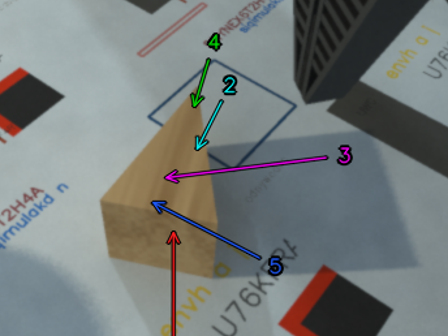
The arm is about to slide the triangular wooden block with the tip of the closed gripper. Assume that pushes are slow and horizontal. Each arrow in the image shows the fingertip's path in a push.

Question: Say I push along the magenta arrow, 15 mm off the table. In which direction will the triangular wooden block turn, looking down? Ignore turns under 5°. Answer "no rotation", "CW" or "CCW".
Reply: CCW
